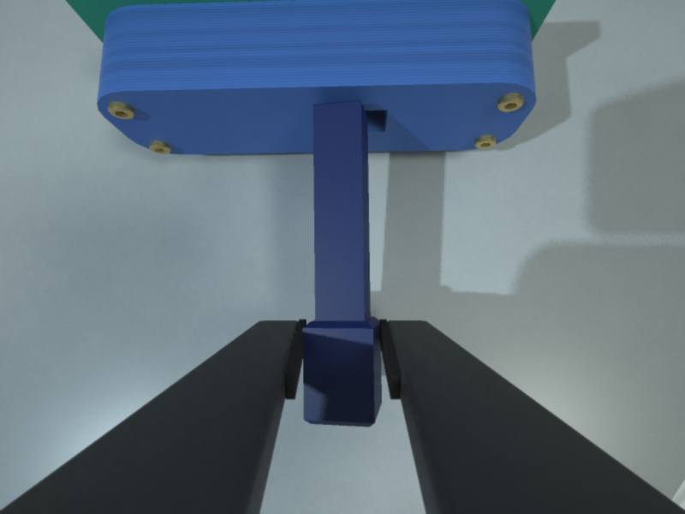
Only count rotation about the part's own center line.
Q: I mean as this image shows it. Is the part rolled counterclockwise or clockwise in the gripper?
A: counterclockwise
